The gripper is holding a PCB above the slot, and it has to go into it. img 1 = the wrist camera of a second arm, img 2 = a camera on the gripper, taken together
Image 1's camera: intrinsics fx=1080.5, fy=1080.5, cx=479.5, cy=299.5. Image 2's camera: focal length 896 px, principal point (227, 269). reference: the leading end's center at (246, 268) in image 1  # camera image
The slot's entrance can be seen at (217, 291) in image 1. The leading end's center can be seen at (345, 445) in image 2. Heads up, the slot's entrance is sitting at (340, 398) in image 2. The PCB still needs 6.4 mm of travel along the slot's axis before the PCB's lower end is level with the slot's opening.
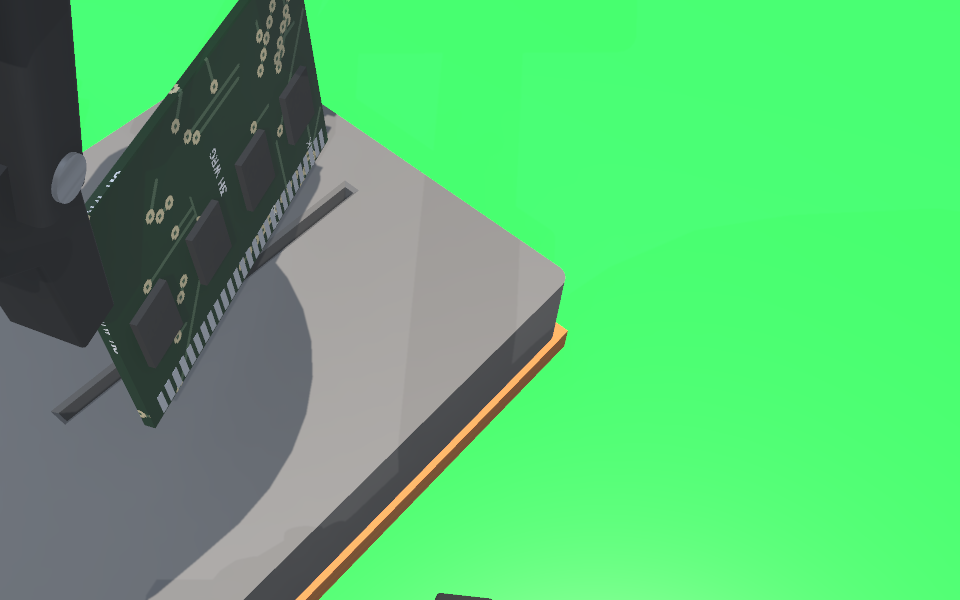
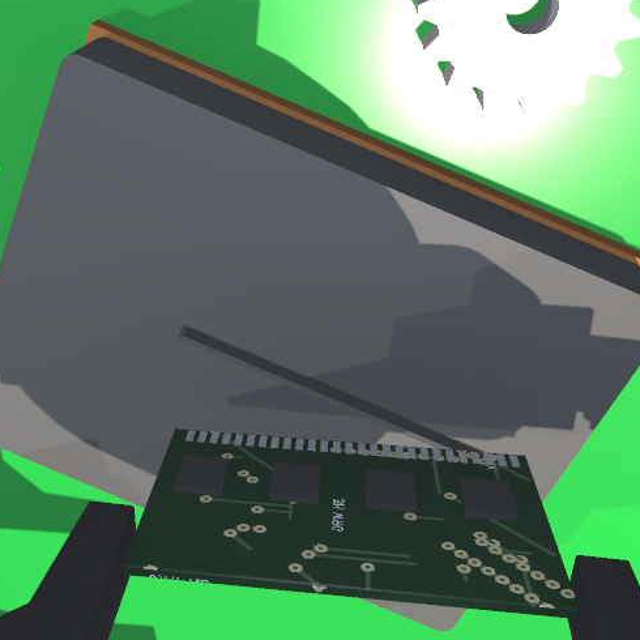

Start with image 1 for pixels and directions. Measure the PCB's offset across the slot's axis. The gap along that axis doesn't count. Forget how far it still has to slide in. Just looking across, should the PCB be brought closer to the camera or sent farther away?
farther away

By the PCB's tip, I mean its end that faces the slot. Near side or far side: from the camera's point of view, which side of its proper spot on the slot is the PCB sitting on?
Near side
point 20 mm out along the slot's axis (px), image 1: (197, 206)
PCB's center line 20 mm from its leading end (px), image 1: (218, 172)
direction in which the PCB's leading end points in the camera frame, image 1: [0.01, 0.61, 0.79]
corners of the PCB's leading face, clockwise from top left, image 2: (180, 428), (519, 454), (518, 463), (180, 436)

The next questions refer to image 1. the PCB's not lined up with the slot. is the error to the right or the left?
to the right

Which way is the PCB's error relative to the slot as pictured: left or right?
Right
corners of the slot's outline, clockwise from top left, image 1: (60, 408), (342, 186), (351, 192), (69, 416)
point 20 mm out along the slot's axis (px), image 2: (335, 470)
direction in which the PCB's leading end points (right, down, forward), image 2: [0.13, -0.32, 0.94]
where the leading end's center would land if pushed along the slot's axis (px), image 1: (250, 294)

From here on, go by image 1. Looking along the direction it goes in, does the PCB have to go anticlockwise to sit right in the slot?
No

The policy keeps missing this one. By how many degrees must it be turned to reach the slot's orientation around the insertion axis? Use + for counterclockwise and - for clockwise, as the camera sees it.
-21°
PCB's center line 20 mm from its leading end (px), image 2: (344, 515)

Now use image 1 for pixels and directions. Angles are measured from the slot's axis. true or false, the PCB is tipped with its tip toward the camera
true

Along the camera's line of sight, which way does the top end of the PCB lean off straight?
Away from the camera
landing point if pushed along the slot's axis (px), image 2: (347, 423)

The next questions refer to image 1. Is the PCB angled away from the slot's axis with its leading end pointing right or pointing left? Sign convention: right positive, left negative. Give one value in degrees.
4

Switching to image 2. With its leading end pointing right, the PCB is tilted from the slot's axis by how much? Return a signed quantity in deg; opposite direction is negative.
-1
